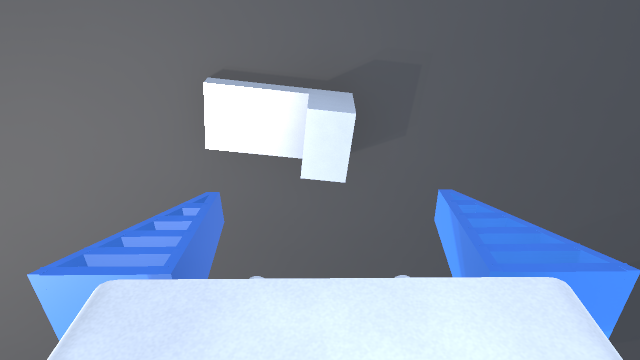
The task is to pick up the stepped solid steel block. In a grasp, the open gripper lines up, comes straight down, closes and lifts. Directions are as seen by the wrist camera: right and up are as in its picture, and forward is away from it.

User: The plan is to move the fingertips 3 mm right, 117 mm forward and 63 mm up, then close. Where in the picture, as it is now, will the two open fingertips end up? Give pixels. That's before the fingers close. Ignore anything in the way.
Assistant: (269, 99) and (389, 97)

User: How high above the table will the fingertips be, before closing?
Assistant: 21 mm

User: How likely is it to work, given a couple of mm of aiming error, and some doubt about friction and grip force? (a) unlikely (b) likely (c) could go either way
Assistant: b
